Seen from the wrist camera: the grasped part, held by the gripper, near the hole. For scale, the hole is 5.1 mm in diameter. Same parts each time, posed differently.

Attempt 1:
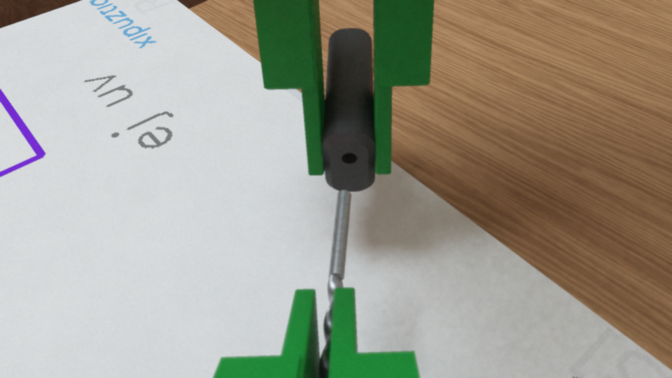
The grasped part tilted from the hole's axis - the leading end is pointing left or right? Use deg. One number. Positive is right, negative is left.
3.4

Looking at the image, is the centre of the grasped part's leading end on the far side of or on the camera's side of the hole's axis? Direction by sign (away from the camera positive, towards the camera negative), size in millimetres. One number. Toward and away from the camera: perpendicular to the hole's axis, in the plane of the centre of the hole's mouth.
-0.3

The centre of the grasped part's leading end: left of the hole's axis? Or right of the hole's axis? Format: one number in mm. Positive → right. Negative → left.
-1.4

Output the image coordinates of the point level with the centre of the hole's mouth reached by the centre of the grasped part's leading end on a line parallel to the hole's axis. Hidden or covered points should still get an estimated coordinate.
(345, 157)

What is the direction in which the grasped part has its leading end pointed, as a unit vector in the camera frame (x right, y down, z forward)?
[0.09, -0.77, 0.63]

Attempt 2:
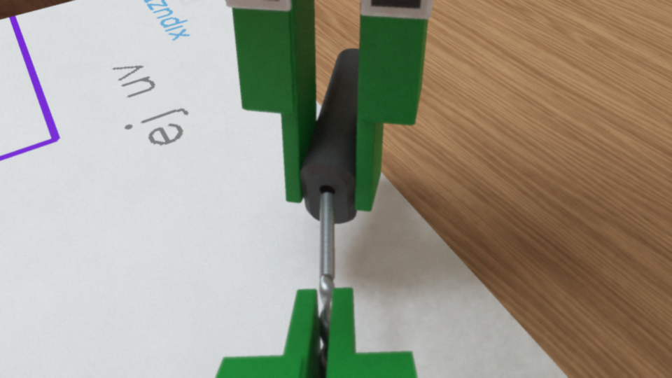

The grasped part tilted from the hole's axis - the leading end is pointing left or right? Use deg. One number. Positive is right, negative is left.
-11.2

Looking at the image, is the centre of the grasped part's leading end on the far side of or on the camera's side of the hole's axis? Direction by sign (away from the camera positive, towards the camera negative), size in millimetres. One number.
1.7

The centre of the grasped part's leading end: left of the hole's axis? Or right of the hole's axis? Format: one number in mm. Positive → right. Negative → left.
0.5

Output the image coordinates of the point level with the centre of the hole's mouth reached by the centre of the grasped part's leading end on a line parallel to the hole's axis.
(327, 194)

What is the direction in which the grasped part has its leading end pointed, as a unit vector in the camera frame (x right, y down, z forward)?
[-0.01, -0.75, 0.66]

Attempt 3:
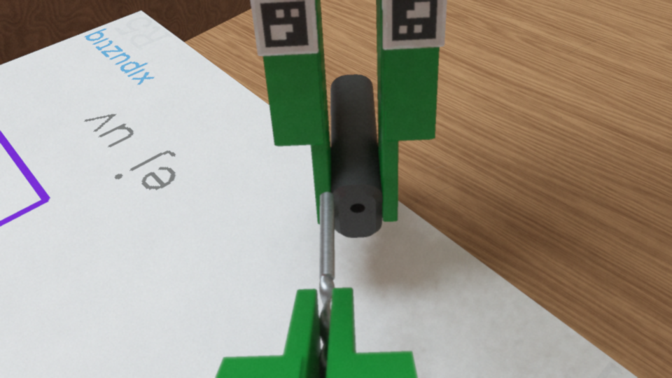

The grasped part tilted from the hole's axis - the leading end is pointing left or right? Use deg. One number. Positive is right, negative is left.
0.0

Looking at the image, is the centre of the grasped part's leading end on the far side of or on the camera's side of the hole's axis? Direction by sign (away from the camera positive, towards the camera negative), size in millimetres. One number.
-13.8

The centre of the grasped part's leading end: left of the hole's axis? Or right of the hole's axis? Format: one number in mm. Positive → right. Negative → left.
-9.6

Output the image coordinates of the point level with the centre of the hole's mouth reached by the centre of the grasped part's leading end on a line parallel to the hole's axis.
(327, 181)

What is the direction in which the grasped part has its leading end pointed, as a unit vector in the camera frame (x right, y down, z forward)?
[-0.01, -0.76, 0.66]

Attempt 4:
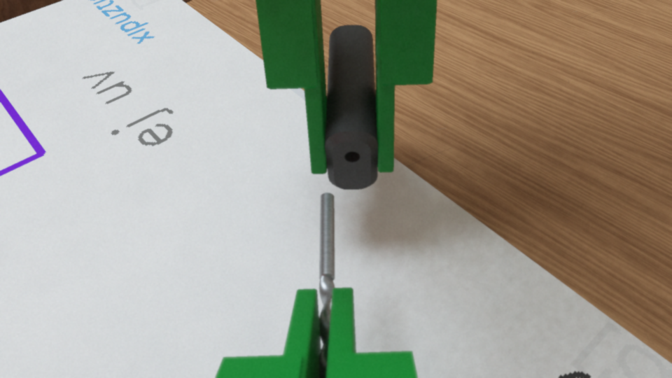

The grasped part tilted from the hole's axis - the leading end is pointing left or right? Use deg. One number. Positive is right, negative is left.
-1.4

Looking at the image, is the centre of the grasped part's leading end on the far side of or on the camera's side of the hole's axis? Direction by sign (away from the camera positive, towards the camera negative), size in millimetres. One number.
0.8

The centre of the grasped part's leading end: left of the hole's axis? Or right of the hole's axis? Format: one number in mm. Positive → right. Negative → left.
-7.7

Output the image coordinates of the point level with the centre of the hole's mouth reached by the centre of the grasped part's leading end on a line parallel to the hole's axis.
(328, 158)

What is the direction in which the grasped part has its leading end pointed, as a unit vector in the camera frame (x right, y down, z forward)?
[-0.01, -0.75, 0.66]

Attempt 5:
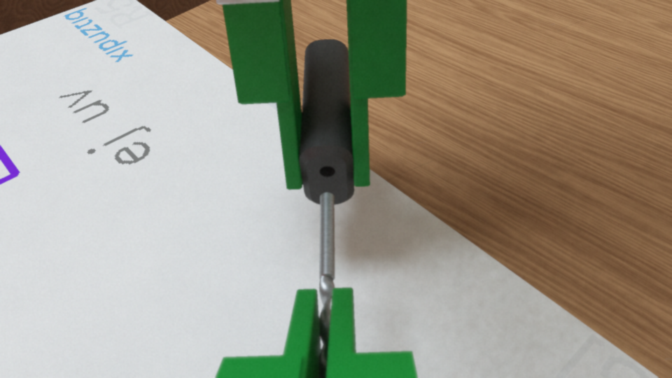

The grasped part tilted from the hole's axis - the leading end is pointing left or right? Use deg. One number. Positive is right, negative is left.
0.0

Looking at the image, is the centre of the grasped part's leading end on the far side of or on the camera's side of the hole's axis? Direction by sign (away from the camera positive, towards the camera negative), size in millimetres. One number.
0.0

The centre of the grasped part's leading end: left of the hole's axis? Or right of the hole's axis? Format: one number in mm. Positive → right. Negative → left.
0.0

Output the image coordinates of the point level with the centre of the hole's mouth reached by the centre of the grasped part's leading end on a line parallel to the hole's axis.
(327, 171)

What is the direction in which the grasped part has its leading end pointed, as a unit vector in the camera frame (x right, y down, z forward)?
[-0.01, -0.75, 0.66]

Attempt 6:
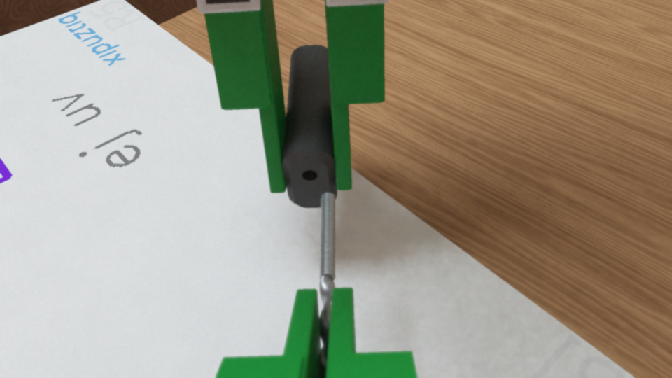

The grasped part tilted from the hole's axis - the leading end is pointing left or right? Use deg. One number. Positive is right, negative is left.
0.3

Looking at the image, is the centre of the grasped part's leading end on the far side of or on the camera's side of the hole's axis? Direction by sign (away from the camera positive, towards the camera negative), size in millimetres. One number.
-3.9

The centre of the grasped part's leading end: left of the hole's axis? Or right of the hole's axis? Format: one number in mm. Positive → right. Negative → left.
5.9

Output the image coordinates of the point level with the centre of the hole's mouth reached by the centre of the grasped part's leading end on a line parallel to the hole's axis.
(328, 167)

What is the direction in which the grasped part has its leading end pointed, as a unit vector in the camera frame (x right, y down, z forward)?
[0.00, -0.75, 0.66]

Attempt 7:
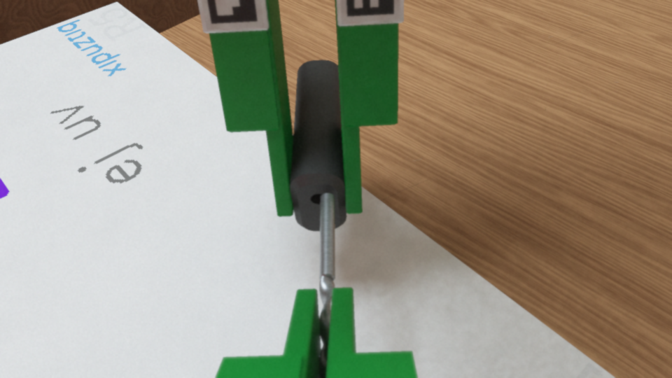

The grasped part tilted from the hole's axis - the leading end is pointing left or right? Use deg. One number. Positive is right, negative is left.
0.1

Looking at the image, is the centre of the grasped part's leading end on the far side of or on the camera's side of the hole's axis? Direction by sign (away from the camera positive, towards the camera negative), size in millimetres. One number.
-2.9

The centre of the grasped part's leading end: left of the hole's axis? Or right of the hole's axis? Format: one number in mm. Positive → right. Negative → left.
2.8

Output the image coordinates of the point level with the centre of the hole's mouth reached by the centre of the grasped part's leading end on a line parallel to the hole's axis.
(327, 193)

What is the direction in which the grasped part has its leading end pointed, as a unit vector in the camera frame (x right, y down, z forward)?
[-0.01, -0.75, 0.66]

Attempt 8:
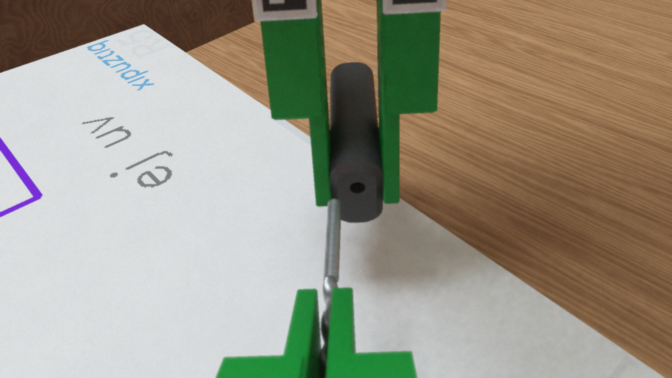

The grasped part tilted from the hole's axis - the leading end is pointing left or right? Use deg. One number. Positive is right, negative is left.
2.1

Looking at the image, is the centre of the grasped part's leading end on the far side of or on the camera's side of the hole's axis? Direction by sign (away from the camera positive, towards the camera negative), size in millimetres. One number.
-0.3

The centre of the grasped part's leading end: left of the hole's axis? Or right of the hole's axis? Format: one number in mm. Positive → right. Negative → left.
-7.3

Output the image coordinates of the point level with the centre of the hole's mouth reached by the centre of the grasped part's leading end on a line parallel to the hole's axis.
(334, 187)

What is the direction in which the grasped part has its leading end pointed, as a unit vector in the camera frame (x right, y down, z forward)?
[0.03, -0.70, 0.71]
